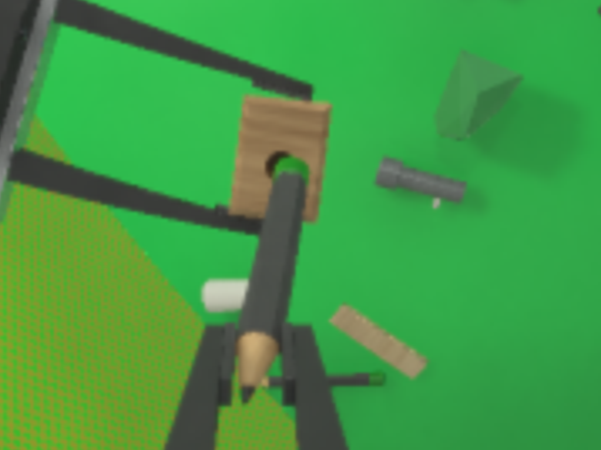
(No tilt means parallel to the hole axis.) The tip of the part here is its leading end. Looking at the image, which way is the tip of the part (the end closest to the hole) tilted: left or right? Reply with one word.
right

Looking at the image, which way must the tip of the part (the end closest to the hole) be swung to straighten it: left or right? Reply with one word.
left

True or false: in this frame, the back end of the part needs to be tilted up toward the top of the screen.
True

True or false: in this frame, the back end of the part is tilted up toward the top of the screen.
False

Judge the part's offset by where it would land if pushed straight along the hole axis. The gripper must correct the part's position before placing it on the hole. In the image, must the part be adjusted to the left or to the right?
To the left

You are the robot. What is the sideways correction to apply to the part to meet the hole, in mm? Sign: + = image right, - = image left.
-4.0 mm

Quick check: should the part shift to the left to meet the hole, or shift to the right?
It should shift to the left.
